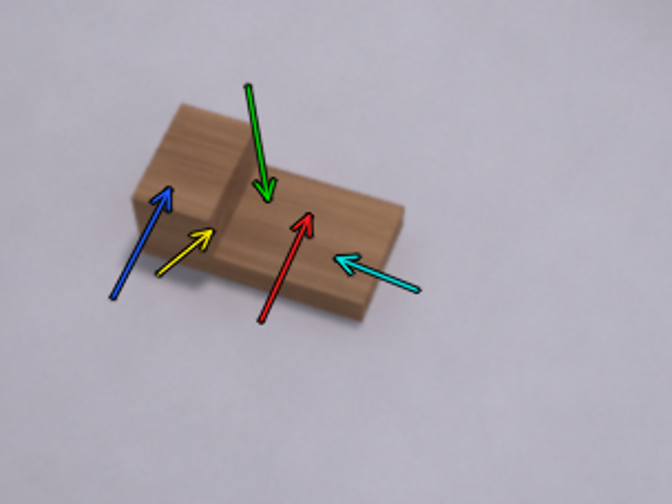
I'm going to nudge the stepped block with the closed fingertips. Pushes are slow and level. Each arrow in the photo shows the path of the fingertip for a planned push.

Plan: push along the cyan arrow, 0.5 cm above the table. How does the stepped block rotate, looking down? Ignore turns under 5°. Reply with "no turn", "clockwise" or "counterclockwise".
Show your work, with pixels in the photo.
The push goes from [417, 290] to [337, 258].
In the photo, it goes mostly left.
The center of mass is at [244, 211]. Projected to the push's height, it's at [245, 223].
The push's line passes through the center of mass.
Pushing left, through the center of mass, slides it with almost no turn.
Answer: no turn
